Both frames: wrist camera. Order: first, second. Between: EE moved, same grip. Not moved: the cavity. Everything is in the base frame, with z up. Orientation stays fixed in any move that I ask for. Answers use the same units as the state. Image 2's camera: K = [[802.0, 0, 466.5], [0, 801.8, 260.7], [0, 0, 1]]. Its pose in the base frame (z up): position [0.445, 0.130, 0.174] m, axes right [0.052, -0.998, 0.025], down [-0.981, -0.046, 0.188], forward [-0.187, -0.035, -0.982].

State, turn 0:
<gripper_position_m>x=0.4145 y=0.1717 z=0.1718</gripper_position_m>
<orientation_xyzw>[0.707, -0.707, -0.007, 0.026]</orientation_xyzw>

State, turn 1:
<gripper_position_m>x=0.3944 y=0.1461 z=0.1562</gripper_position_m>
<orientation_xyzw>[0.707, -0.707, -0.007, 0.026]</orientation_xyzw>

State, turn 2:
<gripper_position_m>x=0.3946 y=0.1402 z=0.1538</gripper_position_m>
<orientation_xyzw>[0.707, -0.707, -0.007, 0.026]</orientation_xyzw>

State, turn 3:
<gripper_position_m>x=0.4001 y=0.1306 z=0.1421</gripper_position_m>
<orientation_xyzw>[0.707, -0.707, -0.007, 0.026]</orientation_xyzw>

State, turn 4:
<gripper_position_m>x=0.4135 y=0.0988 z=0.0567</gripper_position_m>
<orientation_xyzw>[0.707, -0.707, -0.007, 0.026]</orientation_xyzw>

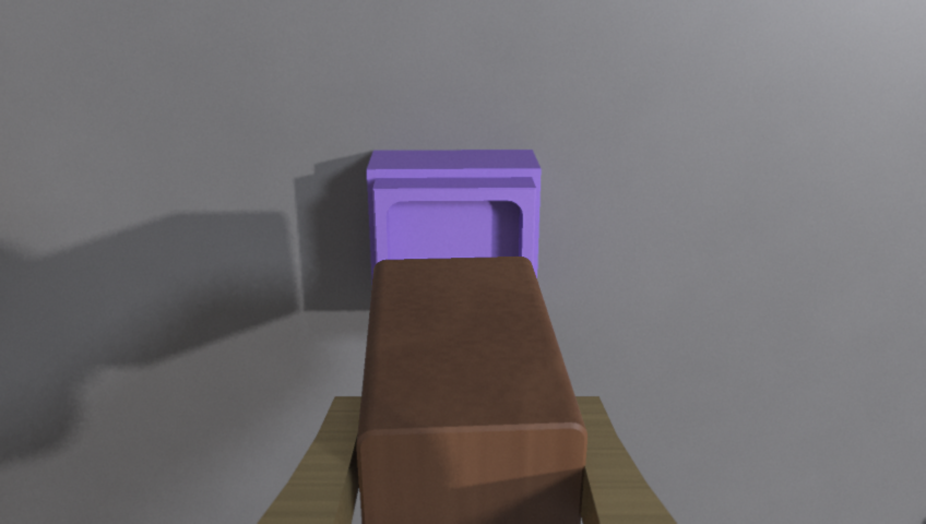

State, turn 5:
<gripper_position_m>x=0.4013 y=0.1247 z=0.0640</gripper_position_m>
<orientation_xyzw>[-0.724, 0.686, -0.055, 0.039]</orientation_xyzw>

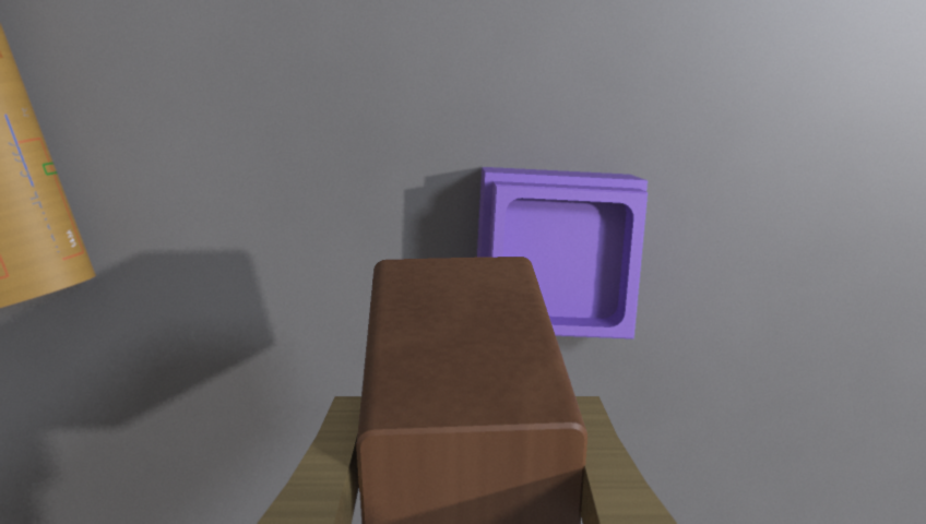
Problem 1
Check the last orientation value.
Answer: [-0.724, 0.686, -0.055, 0.039]
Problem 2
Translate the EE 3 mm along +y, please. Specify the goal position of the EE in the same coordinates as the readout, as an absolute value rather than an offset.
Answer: x=0.4013 y=0.1277 z=0.0640
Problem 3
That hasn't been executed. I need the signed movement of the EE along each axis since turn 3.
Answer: x=0.0012 y=-0.0059 z=-0.0781
